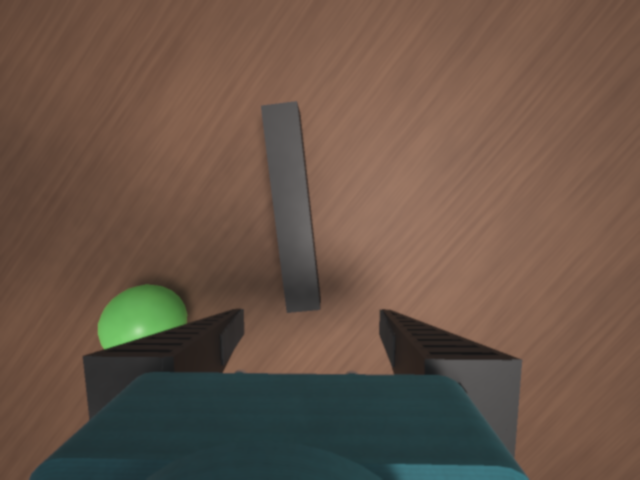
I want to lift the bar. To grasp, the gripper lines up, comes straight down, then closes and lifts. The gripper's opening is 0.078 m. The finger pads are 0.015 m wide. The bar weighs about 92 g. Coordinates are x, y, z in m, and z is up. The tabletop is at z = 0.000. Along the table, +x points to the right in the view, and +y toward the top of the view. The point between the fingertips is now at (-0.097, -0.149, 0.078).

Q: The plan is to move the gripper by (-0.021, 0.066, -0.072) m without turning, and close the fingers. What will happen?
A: It's held firmly, and lifts cleanly.
